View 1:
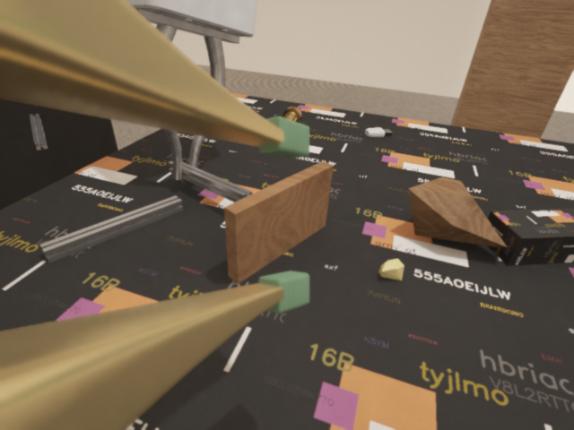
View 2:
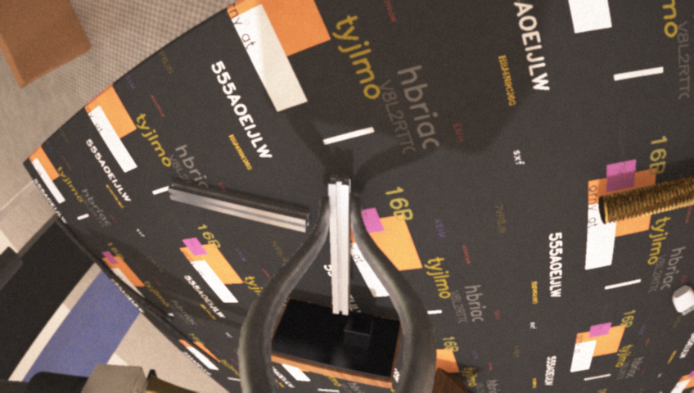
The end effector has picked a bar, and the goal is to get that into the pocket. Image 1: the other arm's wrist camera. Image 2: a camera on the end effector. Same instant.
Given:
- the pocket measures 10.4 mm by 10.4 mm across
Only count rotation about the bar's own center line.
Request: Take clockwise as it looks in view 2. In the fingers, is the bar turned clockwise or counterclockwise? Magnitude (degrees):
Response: clockwise, 8.9°
